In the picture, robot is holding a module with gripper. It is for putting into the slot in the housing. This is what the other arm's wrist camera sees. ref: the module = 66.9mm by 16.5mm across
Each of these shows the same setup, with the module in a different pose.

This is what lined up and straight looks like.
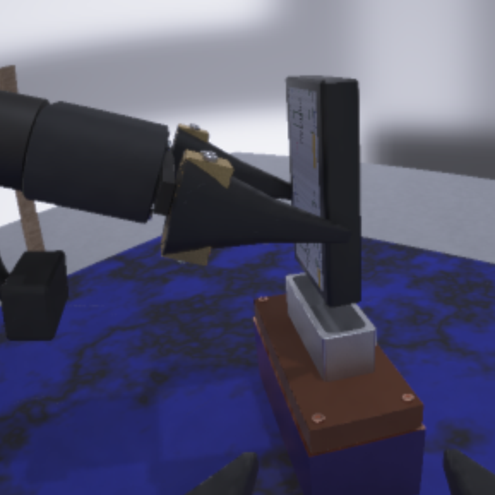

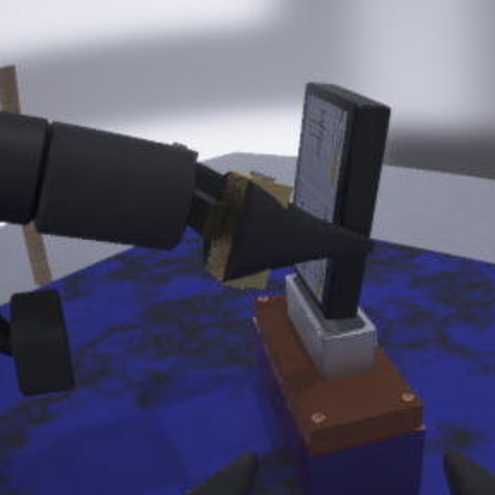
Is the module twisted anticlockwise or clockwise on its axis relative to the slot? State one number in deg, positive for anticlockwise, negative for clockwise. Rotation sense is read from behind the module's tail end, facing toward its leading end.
3.5

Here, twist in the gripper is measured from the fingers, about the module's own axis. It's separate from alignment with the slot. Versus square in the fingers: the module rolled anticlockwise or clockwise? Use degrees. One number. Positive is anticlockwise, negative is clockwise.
-10.9

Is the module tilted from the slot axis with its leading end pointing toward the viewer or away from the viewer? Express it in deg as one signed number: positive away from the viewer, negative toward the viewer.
3.2

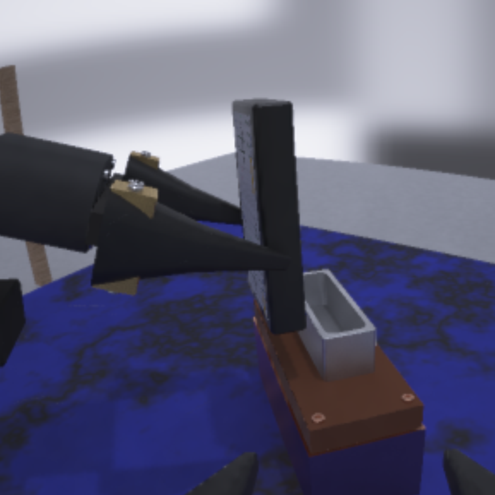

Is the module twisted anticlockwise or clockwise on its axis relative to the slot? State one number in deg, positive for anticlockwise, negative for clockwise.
0.5

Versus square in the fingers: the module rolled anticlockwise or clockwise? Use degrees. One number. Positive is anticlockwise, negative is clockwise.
0.5

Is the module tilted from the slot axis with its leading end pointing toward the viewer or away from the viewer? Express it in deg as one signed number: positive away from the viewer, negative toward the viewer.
-2.2

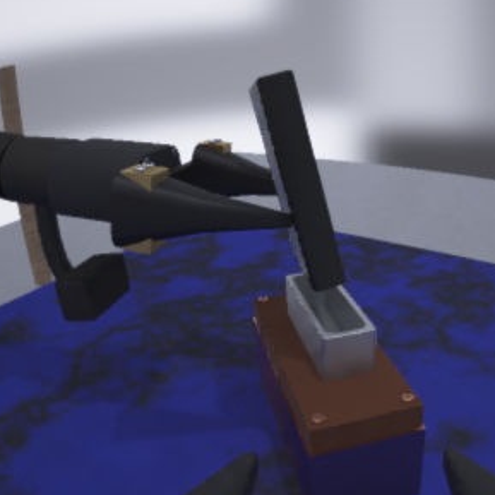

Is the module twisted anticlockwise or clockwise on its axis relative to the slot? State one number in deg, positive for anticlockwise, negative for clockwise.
-4.8

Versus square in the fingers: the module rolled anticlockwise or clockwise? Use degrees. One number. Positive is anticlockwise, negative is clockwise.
21.0

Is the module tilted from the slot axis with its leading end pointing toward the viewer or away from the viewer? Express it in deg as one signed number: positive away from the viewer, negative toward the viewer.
-4.9

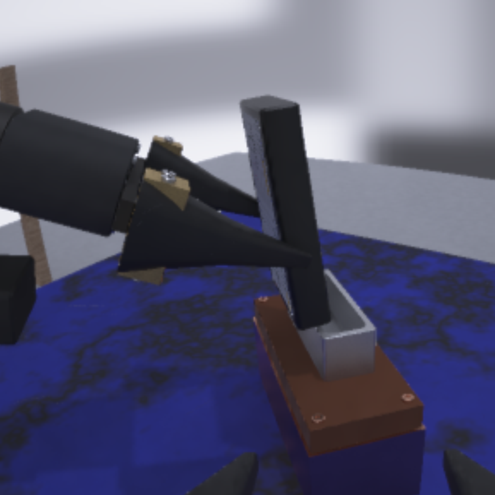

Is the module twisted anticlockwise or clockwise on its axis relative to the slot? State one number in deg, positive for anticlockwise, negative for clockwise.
-0.6

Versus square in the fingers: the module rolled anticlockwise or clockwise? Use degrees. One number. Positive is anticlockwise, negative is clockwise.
0.1

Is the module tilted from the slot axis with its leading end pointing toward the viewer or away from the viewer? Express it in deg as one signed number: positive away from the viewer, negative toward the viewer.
1.0

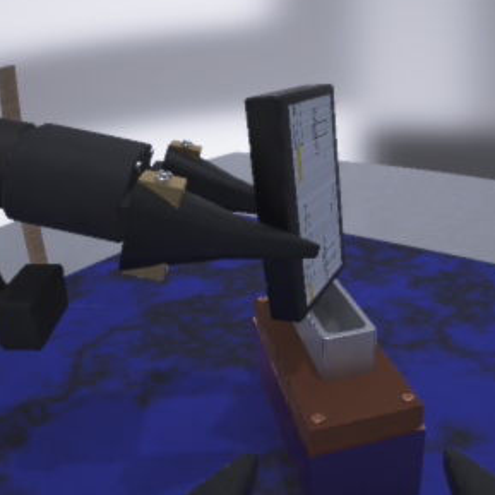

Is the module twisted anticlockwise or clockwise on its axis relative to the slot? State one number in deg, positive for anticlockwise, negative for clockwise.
-36.2

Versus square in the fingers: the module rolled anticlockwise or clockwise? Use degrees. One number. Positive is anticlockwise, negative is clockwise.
-27.9

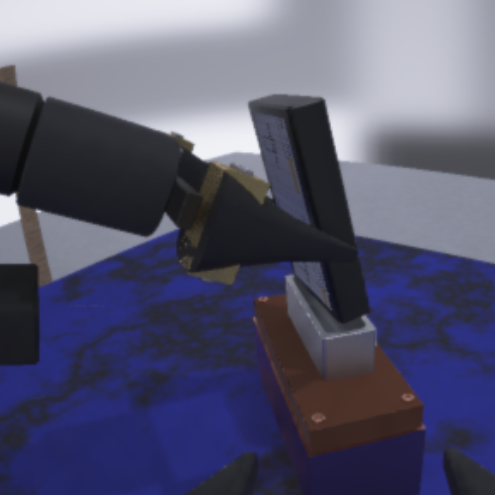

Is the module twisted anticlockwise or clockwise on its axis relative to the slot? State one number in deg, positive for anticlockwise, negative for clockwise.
5.5

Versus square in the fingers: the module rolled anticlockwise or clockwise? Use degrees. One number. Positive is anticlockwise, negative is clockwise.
-5.3

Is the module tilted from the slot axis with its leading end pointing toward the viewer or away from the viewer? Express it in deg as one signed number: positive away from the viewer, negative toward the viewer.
2.7

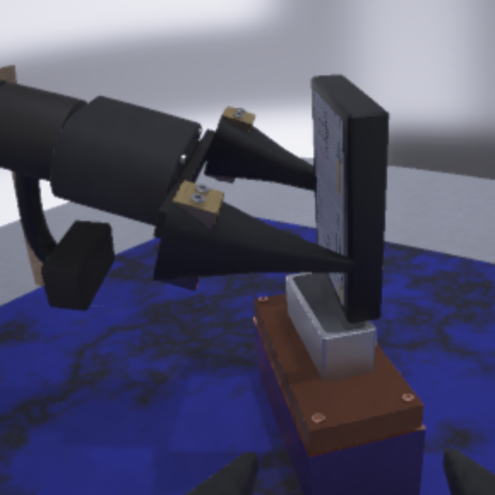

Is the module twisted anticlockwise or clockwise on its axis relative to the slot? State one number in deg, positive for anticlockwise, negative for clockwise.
-3.1

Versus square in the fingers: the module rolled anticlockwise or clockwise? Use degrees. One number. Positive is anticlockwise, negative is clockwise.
14.2

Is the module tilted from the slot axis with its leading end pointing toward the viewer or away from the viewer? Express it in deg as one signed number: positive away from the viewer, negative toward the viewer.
11.2
